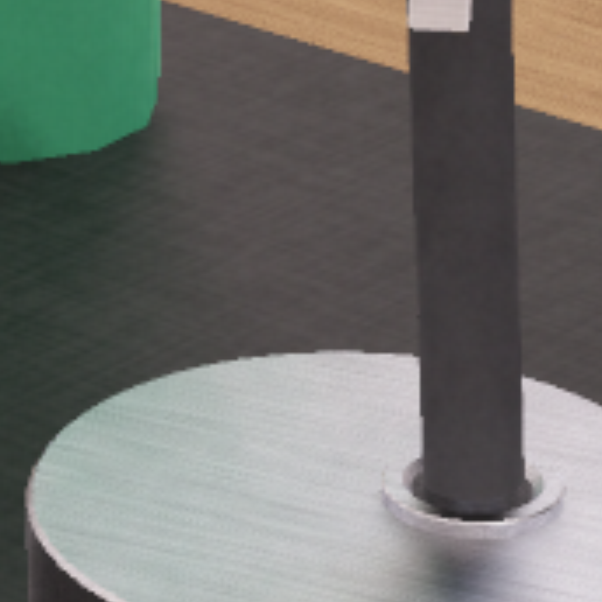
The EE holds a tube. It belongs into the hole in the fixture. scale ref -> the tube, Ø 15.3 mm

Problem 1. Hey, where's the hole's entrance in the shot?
x=472, y=480
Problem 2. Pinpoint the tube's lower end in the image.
x=473, y=480
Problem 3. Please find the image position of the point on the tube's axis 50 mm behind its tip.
x=464, y=167
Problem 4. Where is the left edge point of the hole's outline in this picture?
x=411, y=477
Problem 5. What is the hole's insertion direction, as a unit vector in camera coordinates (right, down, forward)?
[0.01, 0.92, 0.38]
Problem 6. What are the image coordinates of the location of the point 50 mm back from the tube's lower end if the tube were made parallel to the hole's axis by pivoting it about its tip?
x=487, y=175
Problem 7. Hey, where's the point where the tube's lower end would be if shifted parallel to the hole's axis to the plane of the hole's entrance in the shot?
x=473, y=494
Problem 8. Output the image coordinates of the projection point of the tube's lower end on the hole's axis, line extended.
x=473, y=466
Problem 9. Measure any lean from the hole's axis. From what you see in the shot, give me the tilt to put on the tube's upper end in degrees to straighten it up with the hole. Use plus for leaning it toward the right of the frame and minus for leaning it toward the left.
4°
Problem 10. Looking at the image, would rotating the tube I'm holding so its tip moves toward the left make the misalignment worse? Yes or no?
No
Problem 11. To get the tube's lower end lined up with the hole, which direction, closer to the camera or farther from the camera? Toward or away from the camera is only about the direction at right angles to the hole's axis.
farther
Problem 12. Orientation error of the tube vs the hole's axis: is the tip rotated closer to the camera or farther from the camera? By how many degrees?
closer, 4°
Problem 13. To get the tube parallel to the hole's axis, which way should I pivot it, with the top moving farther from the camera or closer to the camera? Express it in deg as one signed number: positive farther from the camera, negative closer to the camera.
-4
